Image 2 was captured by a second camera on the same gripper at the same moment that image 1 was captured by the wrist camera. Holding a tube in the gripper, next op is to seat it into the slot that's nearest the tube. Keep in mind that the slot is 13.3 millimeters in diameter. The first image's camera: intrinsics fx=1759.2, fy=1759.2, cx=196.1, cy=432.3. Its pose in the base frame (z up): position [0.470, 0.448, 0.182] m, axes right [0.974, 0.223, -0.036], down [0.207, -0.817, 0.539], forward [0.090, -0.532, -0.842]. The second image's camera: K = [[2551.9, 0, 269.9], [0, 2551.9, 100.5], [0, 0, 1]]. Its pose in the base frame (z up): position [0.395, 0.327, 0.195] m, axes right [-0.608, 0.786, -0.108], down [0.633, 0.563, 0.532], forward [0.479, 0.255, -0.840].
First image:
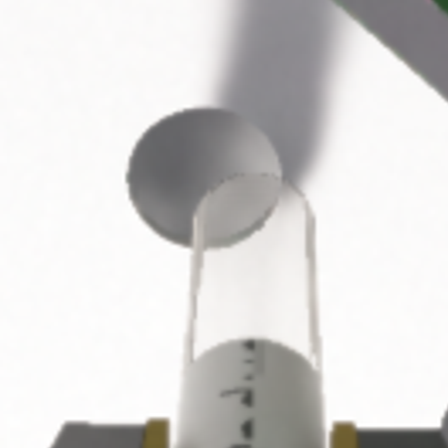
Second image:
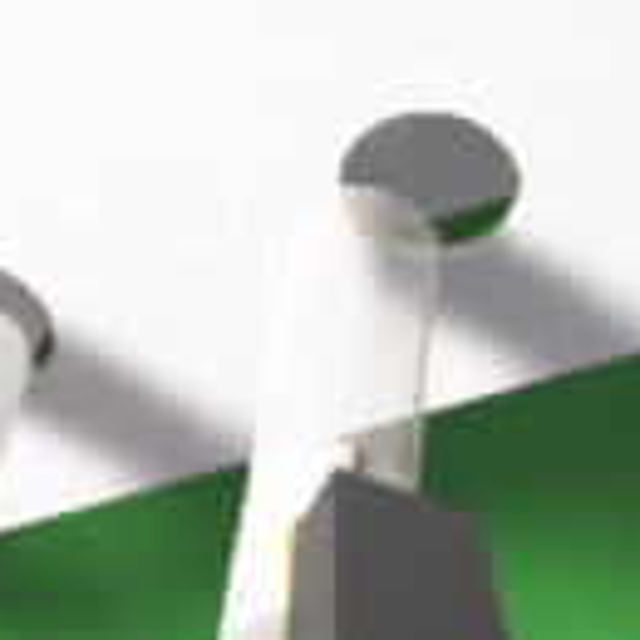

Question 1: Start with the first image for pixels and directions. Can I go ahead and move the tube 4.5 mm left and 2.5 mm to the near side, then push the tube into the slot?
Yes. It's already straight, so go ahead.
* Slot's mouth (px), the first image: [203, 180]
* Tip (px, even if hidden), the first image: [254, 224]
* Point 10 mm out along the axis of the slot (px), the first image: [199, 232]
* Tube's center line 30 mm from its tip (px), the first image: [251, 410]
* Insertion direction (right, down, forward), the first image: [0.04, -0.54, 0.84]
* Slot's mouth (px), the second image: [429, 188]
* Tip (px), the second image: [366, 240]
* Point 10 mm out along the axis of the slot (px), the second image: [421, 270]
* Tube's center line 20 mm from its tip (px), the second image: [342, 418]
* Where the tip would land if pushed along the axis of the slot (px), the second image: [369, 218]
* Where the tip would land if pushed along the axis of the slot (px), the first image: [255, 209]
